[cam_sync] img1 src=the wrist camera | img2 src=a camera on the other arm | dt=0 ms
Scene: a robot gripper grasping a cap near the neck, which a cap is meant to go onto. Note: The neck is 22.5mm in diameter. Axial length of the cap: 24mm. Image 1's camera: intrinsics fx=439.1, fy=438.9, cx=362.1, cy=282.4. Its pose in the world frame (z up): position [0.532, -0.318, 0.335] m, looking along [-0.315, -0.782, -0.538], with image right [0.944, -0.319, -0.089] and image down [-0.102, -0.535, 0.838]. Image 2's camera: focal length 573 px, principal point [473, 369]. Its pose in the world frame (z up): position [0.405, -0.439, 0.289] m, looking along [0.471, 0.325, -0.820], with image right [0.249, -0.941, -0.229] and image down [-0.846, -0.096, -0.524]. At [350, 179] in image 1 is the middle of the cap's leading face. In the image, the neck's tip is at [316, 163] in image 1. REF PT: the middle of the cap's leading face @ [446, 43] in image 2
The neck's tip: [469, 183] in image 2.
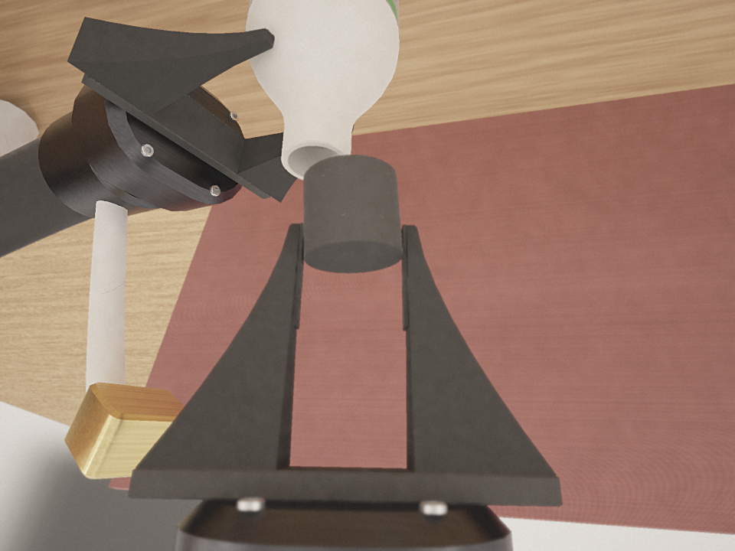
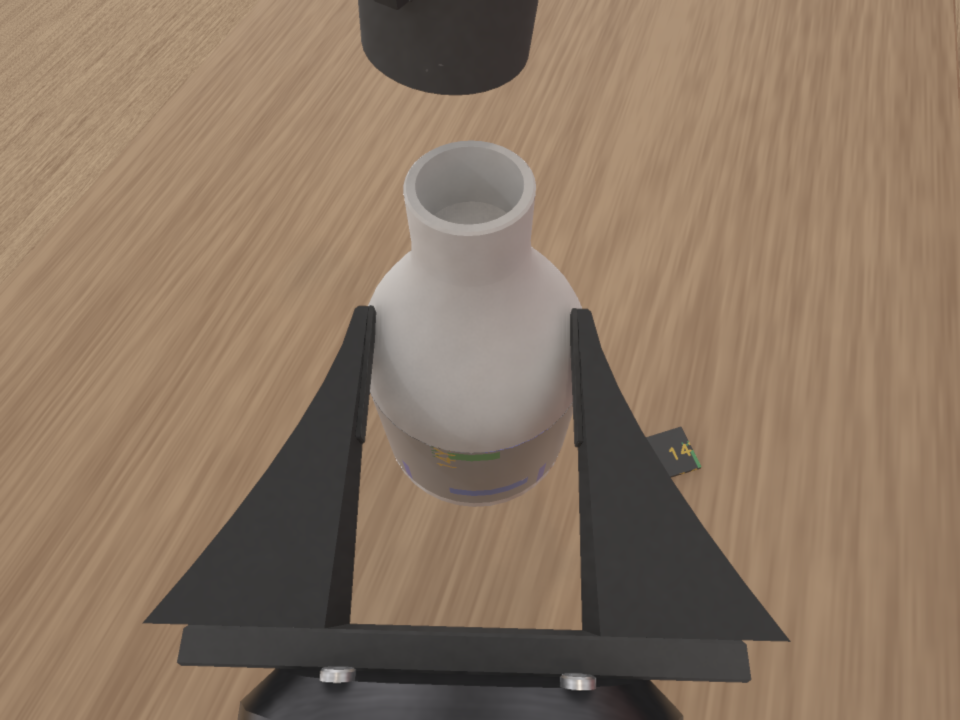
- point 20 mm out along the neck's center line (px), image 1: [312, 217]
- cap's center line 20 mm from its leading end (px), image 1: [353, 244]
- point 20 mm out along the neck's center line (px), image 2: [466, 72]
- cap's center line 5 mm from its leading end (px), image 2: [447, 11]
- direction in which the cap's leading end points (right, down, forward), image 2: [-0.09, 0.49, 0.87]
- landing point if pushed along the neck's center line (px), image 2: [450, 119]
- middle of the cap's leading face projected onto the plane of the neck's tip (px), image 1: [351, 139]
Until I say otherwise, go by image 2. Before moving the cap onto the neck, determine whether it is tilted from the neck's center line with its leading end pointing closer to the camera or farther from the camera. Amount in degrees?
0°
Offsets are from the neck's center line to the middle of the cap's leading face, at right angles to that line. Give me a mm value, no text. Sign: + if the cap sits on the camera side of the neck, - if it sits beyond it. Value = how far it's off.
-16.8
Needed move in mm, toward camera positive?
16.8 mm
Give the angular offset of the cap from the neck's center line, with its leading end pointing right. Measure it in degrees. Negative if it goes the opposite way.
-6
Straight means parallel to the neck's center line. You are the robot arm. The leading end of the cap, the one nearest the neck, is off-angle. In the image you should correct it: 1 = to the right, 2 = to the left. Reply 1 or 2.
1
